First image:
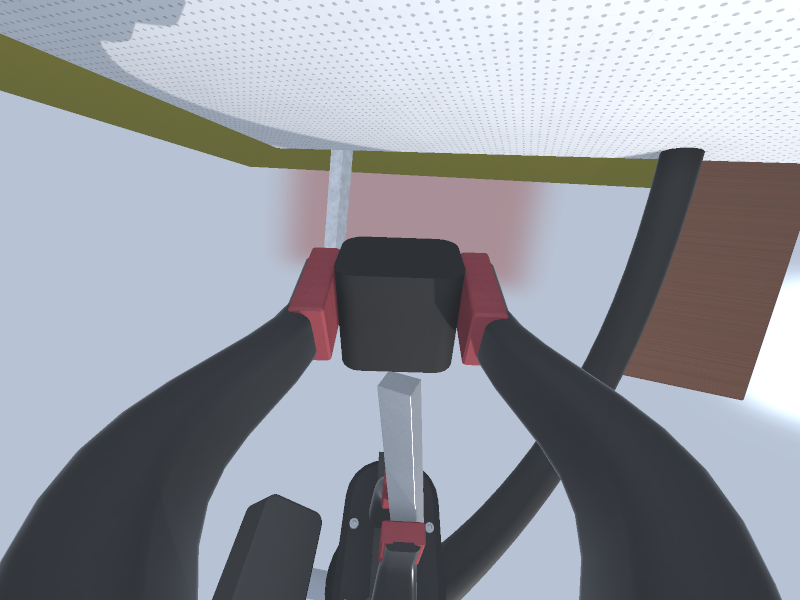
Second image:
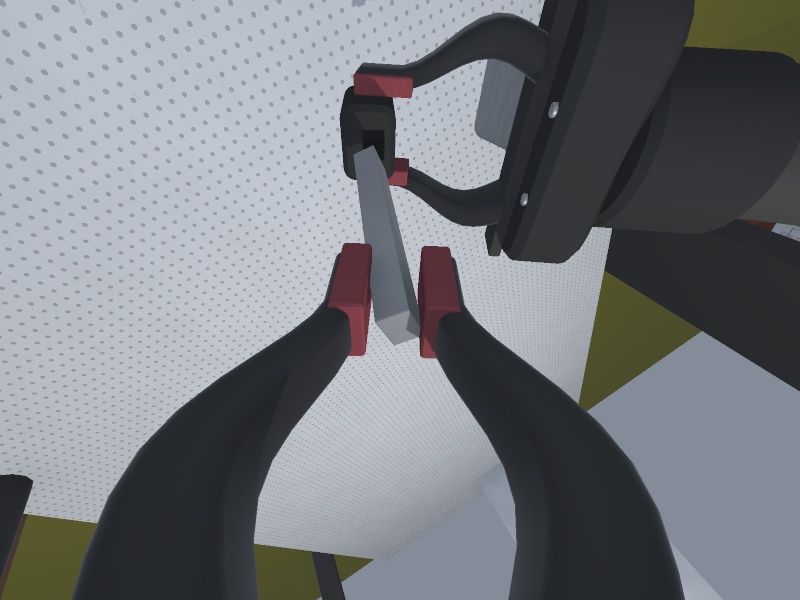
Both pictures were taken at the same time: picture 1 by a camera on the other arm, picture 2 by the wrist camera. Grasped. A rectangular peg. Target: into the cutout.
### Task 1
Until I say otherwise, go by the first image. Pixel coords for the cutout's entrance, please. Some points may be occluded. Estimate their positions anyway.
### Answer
(394, 353)

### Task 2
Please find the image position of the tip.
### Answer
(399, 382)

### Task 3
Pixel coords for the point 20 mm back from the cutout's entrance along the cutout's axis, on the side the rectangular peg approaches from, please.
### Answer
(393, 402)

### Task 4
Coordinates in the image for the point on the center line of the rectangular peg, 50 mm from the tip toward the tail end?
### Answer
(405, 487)

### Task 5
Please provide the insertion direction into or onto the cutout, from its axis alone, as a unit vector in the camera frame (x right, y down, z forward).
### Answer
[0.03, -0.84, -0.55]

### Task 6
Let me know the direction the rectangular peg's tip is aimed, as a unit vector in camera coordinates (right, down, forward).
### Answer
[-0.04, -0.89, -0.46]

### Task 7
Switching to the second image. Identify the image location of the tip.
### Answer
(369, 163)

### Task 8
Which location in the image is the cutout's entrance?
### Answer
(373, 145)

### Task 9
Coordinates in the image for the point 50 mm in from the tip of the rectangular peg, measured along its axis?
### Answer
(386, 254)

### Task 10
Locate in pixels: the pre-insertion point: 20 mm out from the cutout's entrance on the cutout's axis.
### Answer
(373, 167)

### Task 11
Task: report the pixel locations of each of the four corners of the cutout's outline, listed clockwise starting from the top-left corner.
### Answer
(362, 130), (384, 130), (383, 160), (363, 160)

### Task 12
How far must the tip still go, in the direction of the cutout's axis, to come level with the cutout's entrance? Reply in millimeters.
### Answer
13 mm

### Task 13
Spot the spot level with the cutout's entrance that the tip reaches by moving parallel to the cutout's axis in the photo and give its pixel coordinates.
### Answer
(370, 149)

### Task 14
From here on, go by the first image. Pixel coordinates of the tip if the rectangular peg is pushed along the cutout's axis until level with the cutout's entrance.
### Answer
(400, 350)

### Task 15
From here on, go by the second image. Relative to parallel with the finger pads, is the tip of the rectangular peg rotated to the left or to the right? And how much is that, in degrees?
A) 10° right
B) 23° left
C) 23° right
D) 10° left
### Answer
D

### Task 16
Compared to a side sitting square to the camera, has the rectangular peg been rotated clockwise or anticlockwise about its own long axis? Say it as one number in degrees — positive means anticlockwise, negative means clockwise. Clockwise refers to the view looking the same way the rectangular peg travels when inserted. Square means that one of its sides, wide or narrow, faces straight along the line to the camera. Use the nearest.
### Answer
15

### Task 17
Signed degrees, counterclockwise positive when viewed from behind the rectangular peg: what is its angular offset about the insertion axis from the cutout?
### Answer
+24

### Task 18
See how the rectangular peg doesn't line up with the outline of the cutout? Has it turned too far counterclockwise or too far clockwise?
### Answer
counterclockwise

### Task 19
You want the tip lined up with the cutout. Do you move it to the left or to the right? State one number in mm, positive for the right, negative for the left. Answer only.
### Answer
1

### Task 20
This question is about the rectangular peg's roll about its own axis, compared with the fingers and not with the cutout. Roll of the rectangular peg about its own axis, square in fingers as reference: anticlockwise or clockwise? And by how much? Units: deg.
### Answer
Anticlockwise, 24°

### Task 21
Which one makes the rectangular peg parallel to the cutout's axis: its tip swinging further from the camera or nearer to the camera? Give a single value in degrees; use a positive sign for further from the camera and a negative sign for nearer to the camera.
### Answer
4

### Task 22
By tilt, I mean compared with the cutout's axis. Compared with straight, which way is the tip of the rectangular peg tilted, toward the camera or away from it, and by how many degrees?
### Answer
Toward the camera, 4°

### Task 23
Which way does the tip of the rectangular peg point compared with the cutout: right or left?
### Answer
Left

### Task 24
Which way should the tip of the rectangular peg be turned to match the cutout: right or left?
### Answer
Right

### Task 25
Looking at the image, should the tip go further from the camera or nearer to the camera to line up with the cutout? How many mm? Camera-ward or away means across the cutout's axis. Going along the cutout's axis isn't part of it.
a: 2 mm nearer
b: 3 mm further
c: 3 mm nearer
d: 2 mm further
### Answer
a

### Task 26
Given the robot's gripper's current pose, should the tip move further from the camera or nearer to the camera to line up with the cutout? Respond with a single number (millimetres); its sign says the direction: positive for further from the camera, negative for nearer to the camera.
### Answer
-2

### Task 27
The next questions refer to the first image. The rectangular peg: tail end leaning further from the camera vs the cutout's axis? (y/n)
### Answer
No

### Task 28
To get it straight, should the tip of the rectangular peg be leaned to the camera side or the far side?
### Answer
Lean it 5° to the camera side.
